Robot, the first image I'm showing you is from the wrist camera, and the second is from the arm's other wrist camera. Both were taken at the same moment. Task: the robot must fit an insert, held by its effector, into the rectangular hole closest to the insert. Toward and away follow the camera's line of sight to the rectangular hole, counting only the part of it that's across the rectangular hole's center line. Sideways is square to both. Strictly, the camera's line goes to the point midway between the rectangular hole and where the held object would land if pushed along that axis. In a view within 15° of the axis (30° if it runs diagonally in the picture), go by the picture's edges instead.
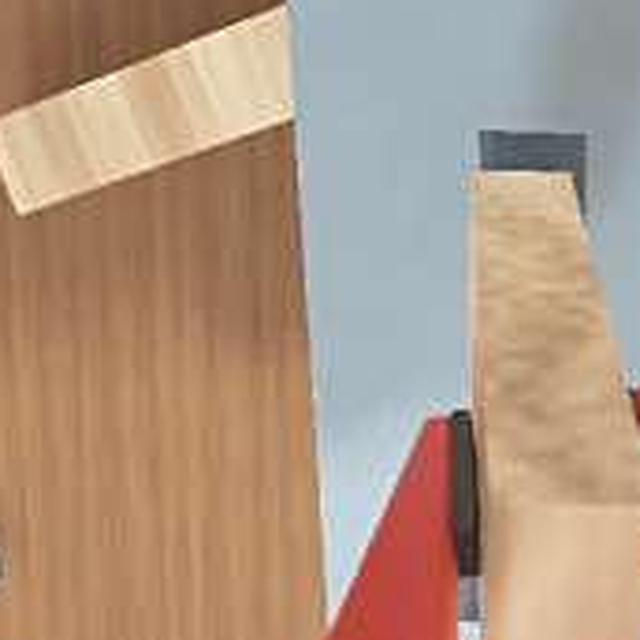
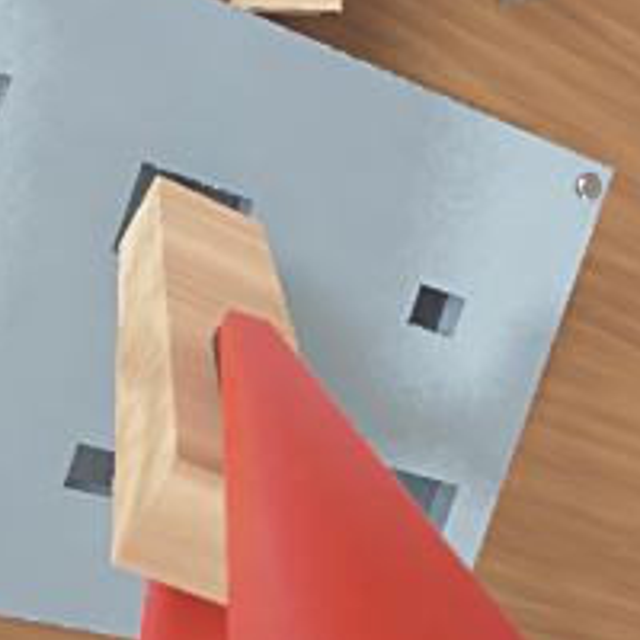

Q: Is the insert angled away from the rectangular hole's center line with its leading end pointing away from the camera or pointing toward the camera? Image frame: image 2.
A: away

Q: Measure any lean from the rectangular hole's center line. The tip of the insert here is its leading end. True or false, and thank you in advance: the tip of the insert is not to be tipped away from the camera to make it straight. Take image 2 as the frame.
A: True

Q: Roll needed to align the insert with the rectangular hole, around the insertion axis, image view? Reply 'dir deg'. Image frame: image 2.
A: ccw 4.5

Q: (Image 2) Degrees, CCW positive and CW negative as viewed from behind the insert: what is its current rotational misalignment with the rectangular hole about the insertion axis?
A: -4.5°

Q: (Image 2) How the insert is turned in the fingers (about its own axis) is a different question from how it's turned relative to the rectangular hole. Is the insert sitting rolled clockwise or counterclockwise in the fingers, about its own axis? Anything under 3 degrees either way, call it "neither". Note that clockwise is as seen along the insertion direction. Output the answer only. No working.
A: clockwise

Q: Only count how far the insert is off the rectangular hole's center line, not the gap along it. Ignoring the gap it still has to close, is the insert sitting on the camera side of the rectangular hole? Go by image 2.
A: Yes

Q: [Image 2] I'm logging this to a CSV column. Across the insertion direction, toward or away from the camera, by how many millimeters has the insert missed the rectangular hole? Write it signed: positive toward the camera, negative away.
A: 2.0
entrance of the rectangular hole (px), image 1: (532, 204)
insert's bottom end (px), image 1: (517, 234)
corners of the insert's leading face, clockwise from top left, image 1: (471, 170), (569, 172), (561, 295), (467, 294)
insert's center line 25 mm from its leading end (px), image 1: (529, 317)
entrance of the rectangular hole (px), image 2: (184, 225)
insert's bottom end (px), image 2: (190, 233)
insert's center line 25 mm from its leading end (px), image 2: (199, 304)
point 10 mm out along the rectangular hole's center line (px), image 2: (202, 233)
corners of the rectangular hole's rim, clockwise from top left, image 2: (142, 161), (253, 200), (223, 287), (111, 252)
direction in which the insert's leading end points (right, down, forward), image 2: [-0.06, -0.40, 0.91]
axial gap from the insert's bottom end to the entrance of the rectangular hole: 9.9 mm
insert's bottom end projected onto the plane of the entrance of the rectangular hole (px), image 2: (172, 226)
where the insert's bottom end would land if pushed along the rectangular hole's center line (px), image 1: (537, 217)

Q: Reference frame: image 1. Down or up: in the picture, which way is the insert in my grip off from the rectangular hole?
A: down

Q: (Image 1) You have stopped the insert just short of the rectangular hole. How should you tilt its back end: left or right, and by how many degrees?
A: Left, 20.1°

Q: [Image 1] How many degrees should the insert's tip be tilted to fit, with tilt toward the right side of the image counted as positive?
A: 20.1°
